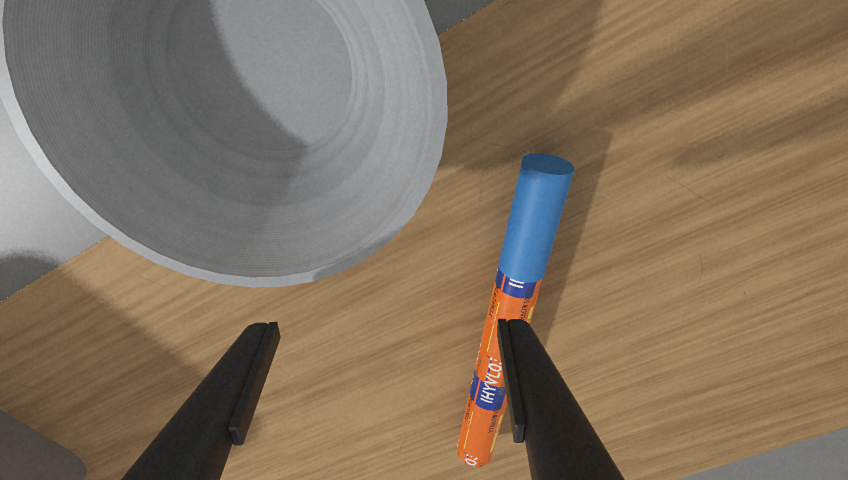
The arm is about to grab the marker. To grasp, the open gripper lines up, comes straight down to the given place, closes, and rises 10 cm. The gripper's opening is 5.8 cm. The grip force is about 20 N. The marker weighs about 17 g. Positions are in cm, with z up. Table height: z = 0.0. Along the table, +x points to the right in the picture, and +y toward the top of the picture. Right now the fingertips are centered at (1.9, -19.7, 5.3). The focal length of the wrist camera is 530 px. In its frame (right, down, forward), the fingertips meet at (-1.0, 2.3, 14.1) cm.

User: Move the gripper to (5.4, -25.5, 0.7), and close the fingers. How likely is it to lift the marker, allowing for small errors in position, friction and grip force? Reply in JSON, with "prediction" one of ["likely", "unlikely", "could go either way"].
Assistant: {"prediction": "likely"}
